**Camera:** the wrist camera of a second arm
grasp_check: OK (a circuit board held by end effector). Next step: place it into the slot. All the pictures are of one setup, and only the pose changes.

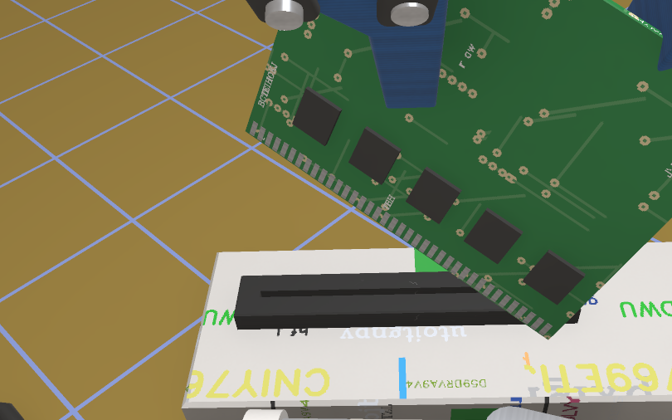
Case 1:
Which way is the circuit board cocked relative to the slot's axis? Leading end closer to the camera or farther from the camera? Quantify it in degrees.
Farther, 2.4 degrees
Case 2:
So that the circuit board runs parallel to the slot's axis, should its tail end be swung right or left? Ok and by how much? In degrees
Left, 23.7 degrees
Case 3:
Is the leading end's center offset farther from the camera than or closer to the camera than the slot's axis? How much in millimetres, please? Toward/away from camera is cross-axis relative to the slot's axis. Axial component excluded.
Closer, 17.2 mm
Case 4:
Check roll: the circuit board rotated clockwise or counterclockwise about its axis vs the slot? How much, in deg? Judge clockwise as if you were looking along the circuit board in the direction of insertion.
Clockwise, 27.4 degrees
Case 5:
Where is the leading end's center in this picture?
(394, 232)
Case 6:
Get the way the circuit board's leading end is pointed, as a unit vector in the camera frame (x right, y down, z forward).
[-0.36, 0.62, 0.69]
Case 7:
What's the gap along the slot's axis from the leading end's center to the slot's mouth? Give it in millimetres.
38.6 mm

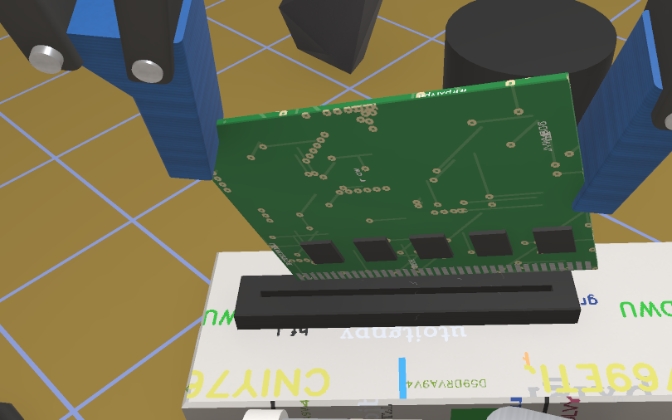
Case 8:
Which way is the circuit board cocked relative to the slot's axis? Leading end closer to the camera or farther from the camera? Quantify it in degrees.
Farther, 12.2 degrees
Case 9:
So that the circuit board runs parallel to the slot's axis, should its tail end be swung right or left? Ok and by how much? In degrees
Right, 16.3 degrees
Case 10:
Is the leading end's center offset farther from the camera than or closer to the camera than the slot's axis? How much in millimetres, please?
Closer, 3.4 mm
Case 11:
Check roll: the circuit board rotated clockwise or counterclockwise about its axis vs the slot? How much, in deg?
Clockwise, 10.6 degrees
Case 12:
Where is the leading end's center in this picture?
(436, 273)
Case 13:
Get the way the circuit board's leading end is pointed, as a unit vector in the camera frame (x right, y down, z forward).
[0.33, 0.52, 0.79]
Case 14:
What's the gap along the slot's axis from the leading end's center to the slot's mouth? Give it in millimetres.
11.0 mm

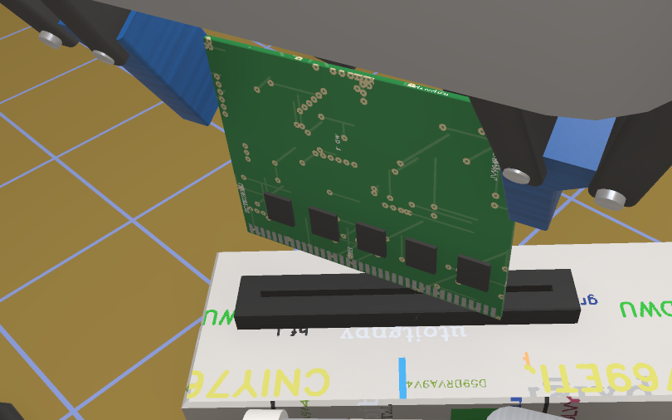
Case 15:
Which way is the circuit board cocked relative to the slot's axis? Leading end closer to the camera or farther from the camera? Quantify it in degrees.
0.0 degrees
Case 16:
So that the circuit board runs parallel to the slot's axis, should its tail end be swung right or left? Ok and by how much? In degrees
0.0 degrees
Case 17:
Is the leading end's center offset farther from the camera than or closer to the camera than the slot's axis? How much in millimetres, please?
Farther, 7.6 mm
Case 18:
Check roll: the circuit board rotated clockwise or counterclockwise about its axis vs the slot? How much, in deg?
Clockwise, 26.5 degrees
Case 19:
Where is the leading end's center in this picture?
(366, 271)
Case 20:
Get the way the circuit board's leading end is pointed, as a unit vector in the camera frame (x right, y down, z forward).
[0.04, 0.70, 0.71]
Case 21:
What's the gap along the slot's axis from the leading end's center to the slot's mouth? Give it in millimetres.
0.2 mm

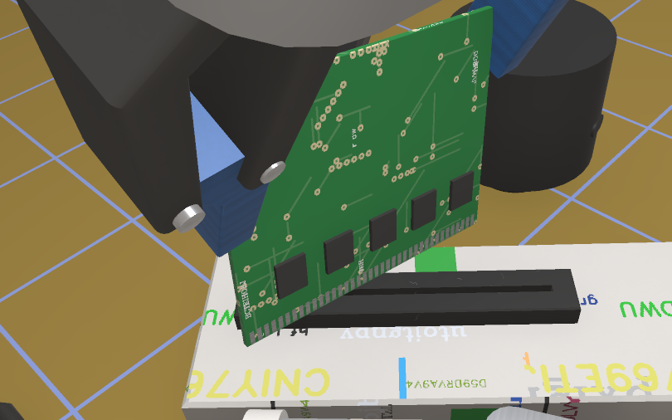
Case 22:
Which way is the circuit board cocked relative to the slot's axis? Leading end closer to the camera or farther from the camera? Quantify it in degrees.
Closer, 8.9 degrees
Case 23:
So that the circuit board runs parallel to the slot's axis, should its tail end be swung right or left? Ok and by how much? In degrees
Left, 1.3 degrees
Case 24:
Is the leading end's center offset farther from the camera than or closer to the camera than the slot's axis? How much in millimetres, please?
Farther, 0.5 mm
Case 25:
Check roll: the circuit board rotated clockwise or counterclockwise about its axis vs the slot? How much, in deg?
Counterclockwise, 40.8 degrees
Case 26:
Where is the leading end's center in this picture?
(372, 277)
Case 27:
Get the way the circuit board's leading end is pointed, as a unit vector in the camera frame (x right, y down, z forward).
[0.02, 0.80, 0.59]
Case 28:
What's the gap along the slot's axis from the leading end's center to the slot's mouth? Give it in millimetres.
5.2 mm

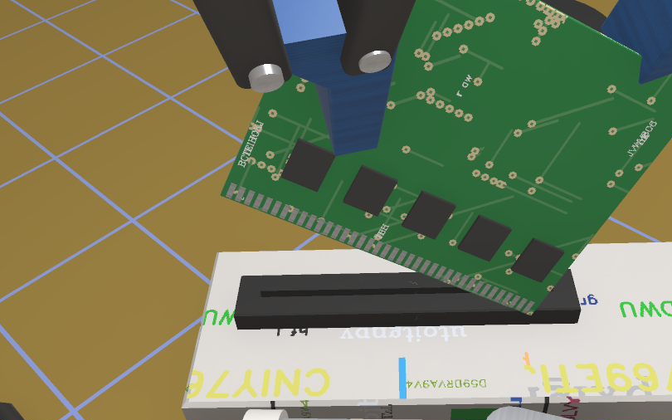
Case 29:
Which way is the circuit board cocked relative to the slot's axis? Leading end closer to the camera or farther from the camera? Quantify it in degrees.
Closer, 12.2 degrees
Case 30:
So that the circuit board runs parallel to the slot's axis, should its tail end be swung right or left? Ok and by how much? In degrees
Left, 28.5 degrees
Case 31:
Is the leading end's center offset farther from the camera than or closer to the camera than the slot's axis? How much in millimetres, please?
Closer, 14.7 mm
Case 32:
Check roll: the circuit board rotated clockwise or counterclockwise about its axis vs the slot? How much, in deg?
0.0 degrees
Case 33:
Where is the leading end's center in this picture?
(385, 258)
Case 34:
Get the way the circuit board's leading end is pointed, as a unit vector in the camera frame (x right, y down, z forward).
[-0.44, 0.75, 0.50]
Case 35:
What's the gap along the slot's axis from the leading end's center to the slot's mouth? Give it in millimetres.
28.1 mm

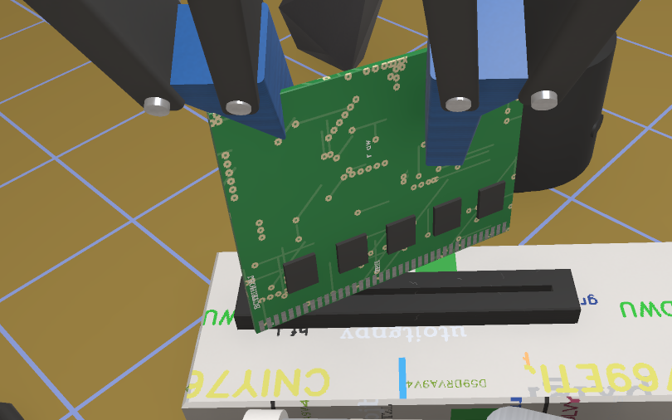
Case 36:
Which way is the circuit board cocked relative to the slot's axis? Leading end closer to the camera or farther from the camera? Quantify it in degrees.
Closer, 4.4 degrees
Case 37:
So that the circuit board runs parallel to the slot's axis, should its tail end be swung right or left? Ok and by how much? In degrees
Right, 0.1 degrees
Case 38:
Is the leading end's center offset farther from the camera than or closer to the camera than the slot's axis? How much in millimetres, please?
Farther, 3.4 mm
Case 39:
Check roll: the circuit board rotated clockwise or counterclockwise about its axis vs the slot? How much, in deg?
Counterclockwise, 29.3 degrees
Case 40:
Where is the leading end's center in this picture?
(390, 277)
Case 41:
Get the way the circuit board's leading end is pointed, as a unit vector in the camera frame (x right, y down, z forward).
[0.04, 0.75, 0.66]
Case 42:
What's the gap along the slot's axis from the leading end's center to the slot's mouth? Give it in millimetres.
1.9 mm

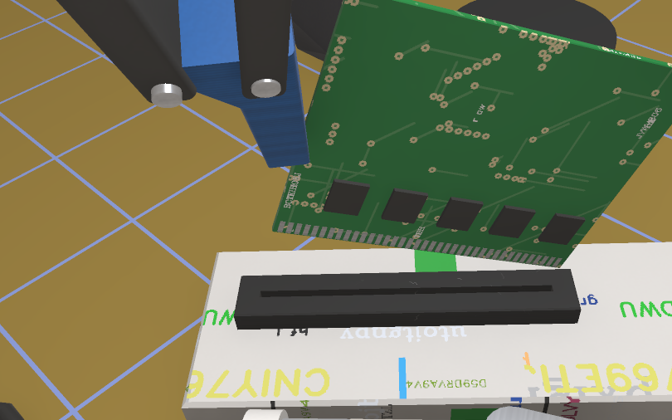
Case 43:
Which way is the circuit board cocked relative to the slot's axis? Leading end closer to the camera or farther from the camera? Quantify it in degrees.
Farther, 0.5 degrees
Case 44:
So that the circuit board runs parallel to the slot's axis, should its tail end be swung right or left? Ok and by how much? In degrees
Left, 20.4 degrees
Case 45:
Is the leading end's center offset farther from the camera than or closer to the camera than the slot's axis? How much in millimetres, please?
Closer, 0.1 mm
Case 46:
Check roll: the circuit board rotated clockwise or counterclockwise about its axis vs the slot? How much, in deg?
Counterclockwise, 7.9 degrees
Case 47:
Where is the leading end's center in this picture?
(425, 249)
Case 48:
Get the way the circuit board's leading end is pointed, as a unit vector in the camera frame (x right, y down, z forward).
[-0.31, 0.65, 0.69]
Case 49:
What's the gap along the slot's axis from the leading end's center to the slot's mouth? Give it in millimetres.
16.1 mm

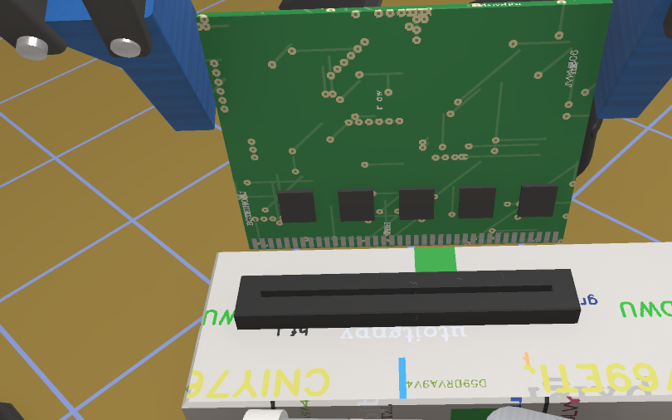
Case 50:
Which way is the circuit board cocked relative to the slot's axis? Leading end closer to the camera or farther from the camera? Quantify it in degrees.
0.0 degrees
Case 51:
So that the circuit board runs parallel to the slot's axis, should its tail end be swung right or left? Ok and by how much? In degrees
0.0 degrees
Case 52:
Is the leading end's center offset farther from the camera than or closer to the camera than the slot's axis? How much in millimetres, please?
0.0 mm
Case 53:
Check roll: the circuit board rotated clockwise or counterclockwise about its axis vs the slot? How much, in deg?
0.0 degrees
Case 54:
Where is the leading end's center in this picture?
(404, 244)
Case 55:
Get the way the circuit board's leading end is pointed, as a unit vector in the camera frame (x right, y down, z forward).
[0.04, 0.70, 0.71]
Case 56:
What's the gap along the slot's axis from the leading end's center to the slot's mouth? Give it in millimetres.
17.7 mm
